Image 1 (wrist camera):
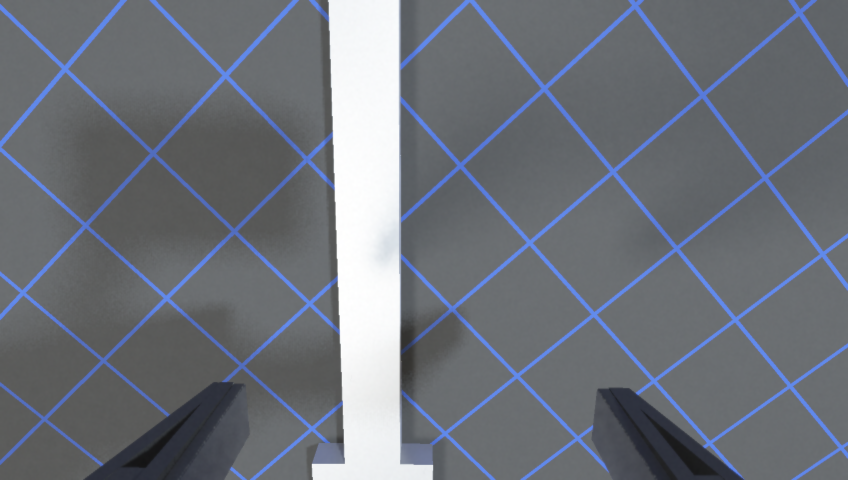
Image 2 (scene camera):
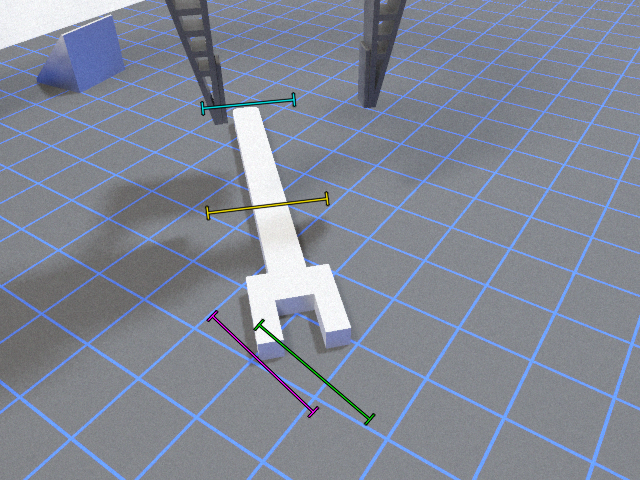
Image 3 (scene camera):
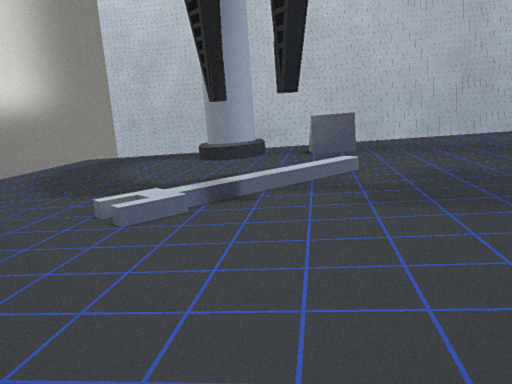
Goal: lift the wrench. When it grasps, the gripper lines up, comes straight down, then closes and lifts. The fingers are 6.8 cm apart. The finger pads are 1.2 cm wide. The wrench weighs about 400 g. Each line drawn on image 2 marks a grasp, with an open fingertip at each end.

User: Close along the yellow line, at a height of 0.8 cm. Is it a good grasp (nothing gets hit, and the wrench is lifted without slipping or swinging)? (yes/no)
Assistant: yes
